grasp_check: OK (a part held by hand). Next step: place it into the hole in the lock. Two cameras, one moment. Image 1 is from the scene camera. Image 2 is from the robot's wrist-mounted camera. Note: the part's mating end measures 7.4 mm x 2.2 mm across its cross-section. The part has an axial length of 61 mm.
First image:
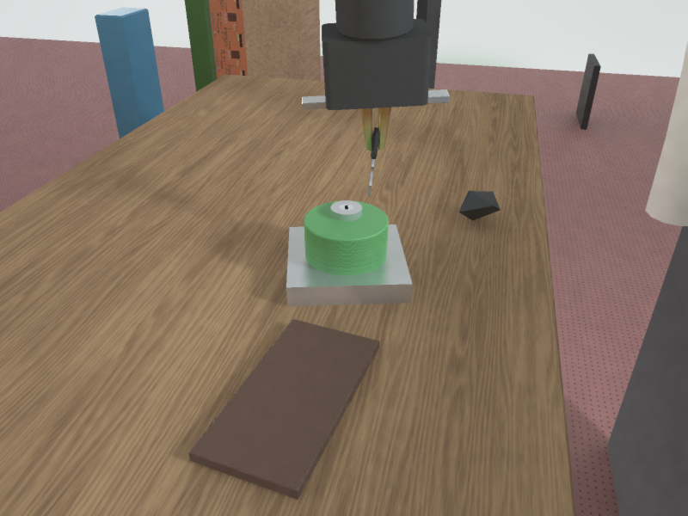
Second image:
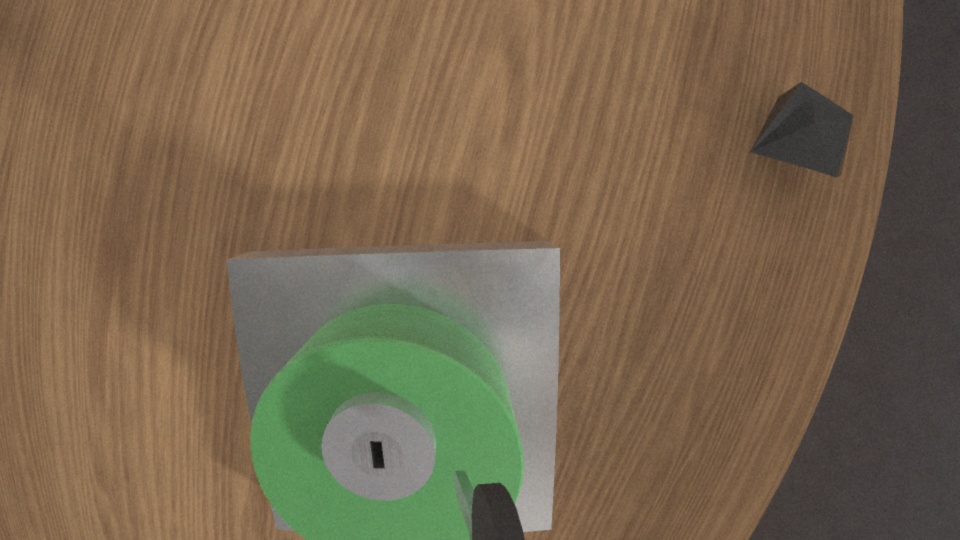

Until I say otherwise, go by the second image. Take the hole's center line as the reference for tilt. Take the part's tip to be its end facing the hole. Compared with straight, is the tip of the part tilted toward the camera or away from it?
The tip is tilted 17° away from the camera.
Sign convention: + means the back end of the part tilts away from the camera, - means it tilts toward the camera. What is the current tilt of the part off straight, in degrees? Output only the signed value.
-17
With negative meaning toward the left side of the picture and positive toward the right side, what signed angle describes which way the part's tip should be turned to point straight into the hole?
+4°
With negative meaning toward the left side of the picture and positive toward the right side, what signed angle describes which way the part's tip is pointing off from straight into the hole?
-4°
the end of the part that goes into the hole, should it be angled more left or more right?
right
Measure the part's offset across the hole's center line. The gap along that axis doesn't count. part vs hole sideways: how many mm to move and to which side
20.2 mm, left
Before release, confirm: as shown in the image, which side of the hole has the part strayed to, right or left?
Right
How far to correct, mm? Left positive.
20.2 mm
